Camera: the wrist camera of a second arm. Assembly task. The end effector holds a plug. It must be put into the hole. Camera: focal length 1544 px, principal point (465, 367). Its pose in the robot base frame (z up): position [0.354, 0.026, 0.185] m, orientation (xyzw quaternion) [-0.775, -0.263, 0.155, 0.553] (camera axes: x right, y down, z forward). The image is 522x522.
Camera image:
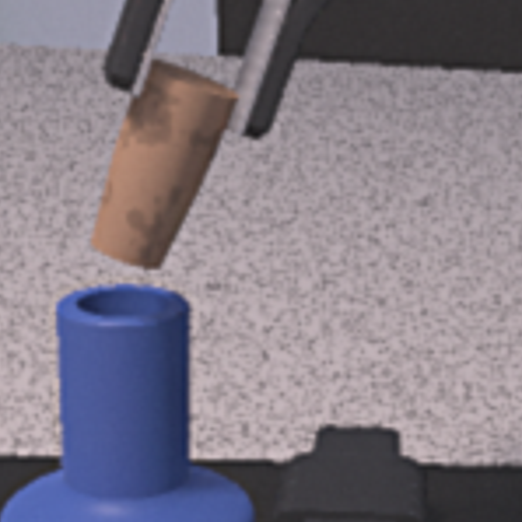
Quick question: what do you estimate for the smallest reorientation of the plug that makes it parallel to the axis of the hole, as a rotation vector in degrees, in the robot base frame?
[15, -14, 0]
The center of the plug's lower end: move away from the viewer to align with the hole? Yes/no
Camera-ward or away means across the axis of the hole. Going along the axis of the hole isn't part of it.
Yes
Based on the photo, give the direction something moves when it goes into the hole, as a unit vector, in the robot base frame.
[0.00, 0.00, -1.00]
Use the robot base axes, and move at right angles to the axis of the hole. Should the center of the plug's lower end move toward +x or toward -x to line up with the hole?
-x
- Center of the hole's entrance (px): (123, 302)
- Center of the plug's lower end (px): (126, 253)
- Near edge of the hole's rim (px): (123, 317)
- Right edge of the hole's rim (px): (170, 302)
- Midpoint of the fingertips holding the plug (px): (181, 112)
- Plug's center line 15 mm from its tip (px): (159, 165)
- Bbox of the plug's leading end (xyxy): [90, 238, 161, 269]
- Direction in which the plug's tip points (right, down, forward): [-0.39, 0.89, 0.24]
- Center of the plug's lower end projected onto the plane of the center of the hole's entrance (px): (127, 319)
